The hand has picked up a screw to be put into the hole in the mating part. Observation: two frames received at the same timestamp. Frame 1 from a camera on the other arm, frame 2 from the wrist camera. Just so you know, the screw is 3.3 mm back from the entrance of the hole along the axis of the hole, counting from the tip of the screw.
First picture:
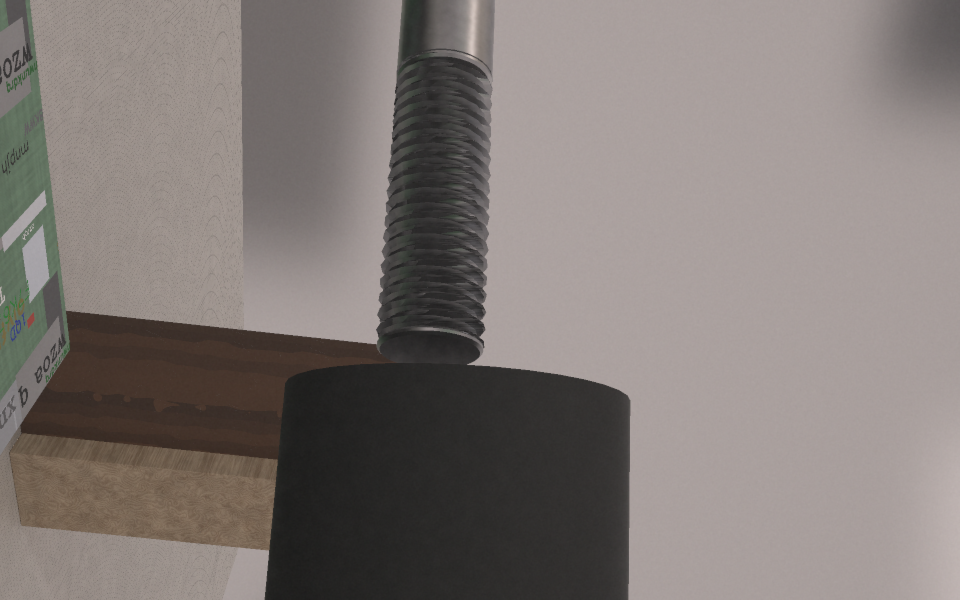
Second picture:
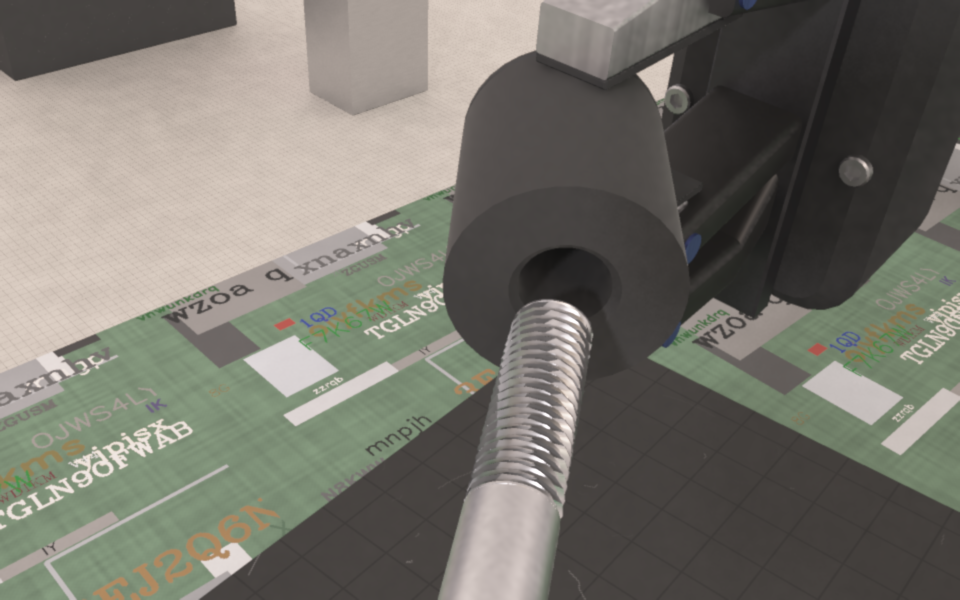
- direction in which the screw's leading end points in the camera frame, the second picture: [0.19, -0.61, 0.77]
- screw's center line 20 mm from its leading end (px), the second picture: [518, 484]
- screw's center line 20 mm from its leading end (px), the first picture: [442, 114]
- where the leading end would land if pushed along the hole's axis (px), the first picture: [427, 397]

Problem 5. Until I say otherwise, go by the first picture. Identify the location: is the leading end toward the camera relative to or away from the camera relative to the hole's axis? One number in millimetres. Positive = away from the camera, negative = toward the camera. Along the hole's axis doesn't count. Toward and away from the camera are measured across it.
1.0

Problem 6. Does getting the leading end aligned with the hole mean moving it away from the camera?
no
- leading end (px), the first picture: [429, 352]
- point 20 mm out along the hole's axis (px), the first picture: [471, 132]
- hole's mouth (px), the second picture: [564, 291]

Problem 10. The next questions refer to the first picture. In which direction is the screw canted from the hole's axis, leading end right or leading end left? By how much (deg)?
0 degrees
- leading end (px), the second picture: [552, 329]

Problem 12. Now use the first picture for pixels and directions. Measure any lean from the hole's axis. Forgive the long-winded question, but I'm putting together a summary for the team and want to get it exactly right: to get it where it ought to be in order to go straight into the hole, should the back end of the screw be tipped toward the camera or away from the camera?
Toward

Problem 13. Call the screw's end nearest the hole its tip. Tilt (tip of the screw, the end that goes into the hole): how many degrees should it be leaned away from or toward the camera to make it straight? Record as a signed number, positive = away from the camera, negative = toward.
8°
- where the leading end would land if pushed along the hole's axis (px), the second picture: [552, 308]
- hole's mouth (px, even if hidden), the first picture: [458, 396]
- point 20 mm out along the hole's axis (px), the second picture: [567, 440]
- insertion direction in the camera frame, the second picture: [0.05, -0.62, 0.79]
